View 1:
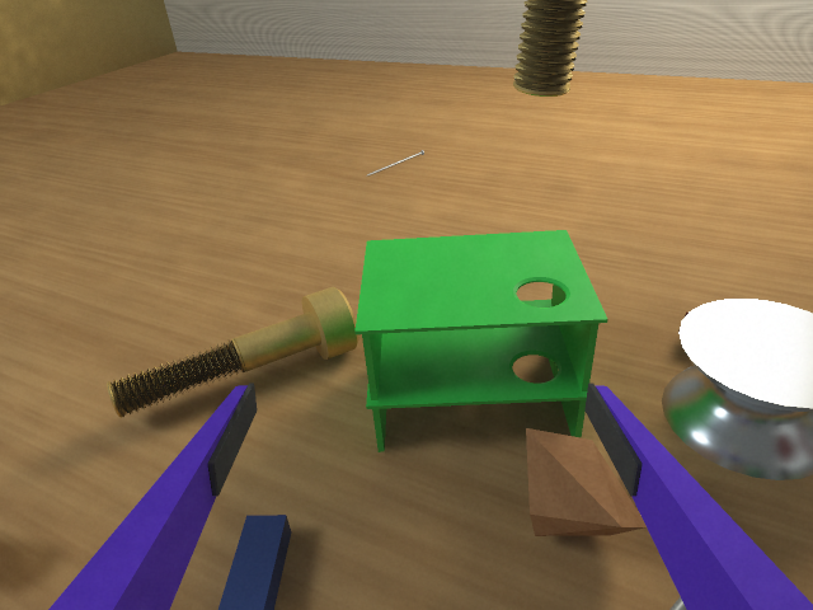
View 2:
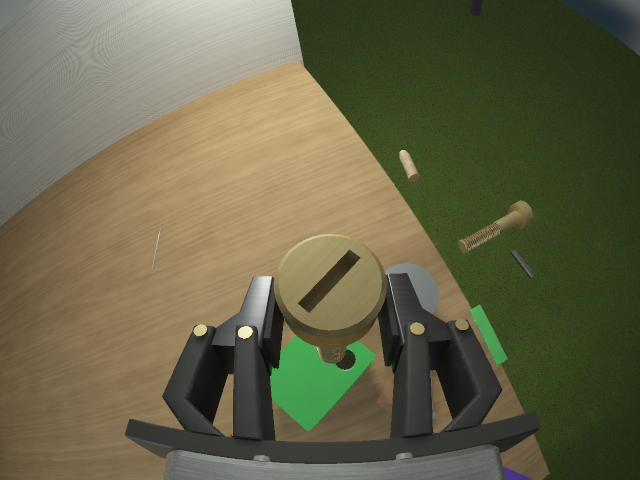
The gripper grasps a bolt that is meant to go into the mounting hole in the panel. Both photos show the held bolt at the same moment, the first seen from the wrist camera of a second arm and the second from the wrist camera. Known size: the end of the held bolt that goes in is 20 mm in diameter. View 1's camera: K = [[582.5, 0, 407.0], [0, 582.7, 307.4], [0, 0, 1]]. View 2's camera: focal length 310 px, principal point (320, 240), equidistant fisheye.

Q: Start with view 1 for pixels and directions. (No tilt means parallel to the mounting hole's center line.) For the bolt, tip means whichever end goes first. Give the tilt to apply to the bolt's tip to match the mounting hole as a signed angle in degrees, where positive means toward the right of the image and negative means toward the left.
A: +6°
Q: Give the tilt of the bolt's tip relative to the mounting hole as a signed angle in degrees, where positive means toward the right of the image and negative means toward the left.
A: -6°
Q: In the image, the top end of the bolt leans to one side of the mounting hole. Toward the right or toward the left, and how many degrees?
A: Toward the right, 6°
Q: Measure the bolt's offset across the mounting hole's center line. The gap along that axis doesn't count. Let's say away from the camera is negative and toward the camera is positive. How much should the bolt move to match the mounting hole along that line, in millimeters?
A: +1.5 mm
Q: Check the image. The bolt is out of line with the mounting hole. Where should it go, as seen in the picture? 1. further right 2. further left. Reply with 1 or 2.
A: 1
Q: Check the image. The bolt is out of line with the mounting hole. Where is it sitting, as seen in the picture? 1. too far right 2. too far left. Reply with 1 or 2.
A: 2
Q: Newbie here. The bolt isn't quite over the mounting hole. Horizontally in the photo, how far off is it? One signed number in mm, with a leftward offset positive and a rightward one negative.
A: +5.6 mm
